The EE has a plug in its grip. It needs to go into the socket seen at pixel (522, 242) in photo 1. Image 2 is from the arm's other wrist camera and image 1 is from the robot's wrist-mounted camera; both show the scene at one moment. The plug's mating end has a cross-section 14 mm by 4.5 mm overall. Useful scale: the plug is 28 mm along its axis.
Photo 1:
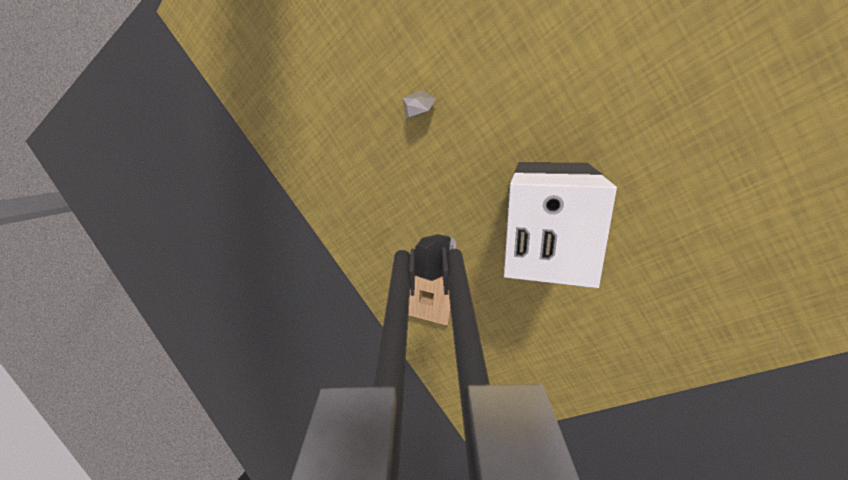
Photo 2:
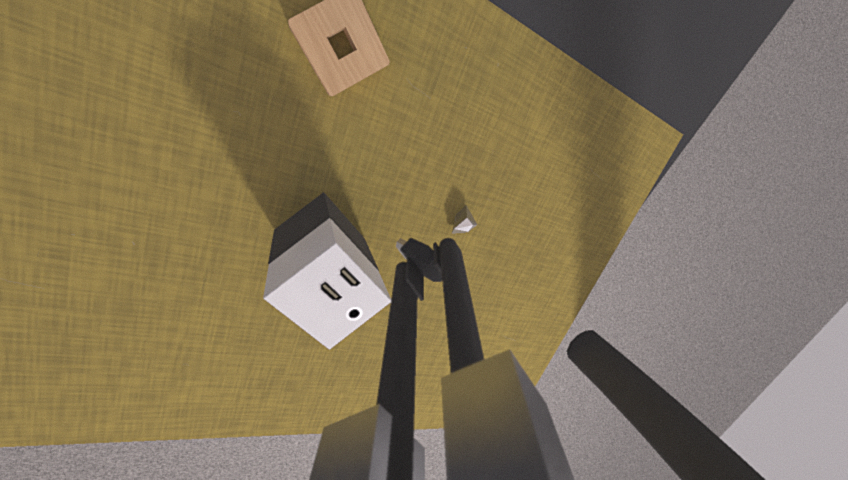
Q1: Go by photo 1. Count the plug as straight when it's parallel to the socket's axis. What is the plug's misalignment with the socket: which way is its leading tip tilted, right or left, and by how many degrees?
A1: Right, 19.4 degrees
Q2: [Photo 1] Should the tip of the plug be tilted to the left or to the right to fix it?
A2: The tip should be tilted to the left.
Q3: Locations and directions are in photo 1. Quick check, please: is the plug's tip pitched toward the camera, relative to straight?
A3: No
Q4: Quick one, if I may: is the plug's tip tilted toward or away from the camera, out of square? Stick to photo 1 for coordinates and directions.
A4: Away
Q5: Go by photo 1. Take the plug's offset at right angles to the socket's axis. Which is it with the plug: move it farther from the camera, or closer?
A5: Move it closer to the camera, 12.0 mm.
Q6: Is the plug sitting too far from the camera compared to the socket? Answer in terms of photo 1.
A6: Yes
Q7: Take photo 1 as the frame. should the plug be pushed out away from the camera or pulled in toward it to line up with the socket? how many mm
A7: pulled in toward the camera, 12.0 mm
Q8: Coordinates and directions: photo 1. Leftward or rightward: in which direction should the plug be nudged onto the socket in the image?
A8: Rightward
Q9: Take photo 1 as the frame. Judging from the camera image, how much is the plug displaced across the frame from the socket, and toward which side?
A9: 31.9 mm toward the left
